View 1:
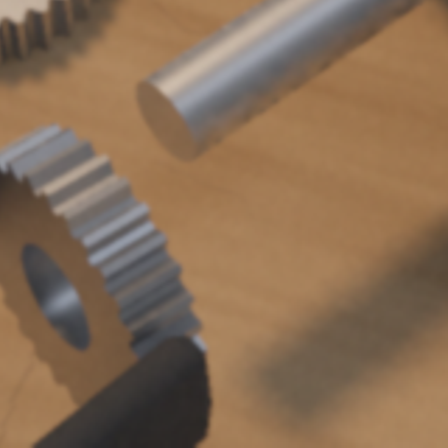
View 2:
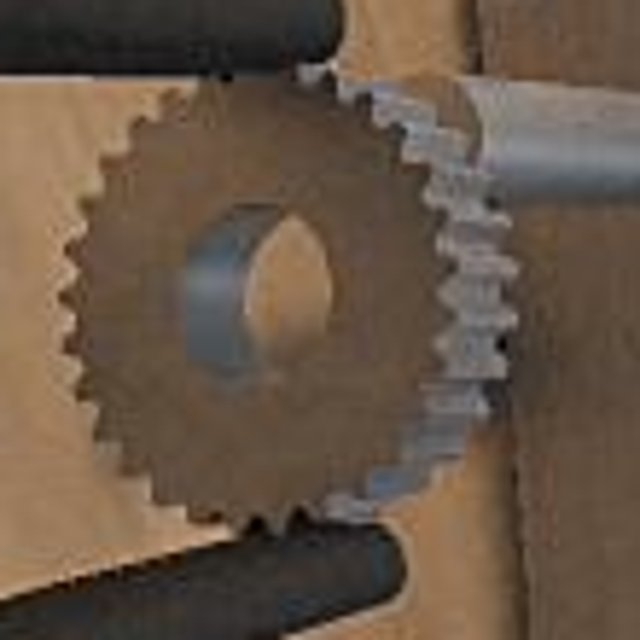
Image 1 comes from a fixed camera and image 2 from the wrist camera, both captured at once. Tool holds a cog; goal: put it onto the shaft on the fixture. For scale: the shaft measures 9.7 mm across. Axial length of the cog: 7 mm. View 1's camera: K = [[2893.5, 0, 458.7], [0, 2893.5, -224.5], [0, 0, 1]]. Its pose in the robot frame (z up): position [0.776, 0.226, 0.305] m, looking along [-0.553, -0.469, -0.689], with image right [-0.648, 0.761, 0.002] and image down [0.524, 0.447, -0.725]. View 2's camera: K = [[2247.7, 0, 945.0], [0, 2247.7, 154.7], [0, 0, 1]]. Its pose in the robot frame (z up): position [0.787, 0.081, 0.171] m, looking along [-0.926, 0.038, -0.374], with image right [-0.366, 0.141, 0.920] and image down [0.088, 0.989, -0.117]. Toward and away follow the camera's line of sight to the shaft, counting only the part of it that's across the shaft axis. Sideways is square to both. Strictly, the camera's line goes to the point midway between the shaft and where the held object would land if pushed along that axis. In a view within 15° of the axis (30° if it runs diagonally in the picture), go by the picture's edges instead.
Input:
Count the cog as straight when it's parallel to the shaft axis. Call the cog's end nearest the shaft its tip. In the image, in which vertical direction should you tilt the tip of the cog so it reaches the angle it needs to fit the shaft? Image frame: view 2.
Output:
Up
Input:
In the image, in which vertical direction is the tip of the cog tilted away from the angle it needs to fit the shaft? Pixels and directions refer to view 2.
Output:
Down
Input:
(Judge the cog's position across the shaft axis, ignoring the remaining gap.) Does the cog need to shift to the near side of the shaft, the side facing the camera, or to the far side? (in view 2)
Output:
far
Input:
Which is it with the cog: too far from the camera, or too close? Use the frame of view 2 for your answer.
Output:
Too close to the camera, 2.4 mm.
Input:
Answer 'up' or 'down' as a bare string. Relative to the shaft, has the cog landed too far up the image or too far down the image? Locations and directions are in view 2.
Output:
down
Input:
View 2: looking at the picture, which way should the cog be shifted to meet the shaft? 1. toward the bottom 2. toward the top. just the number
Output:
2
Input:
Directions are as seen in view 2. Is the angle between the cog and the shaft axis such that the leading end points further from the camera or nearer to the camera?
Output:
Further
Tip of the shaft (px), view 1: [165, 122]
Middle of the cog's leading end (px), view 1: [115, 261]
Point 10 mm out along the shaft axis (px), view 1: [86, 174]
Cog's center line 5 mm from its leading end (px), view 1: [73, 286]
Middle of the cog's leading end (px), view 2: [319, 297]
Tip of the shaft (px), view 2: [425, 138]
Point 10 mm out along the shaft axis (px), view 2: [338, 133]
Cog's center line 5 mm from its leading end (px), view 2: [272, 296]
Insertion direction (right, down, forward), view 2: [0.38, 0.03, 0.92]
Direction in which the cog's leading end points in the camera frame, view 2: [0.34, 0.08, 0.94]
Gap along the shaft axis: 14.9 mm
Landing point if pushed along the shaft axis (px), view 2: [451, 291]
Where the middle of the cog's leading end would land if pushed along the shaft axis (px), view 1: [234, 178]
